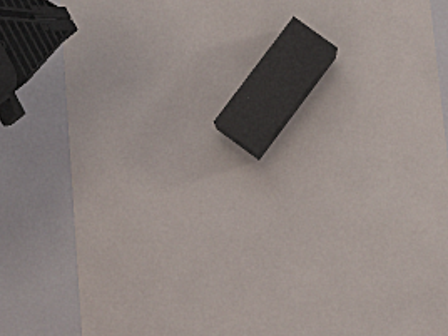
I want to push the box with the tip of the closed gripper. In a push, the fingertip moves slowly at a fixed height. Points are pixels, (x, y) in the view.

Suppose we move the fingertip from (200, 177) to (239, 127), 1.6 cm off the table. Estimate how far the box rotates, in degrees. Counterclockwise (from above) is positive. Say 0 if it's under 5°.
0
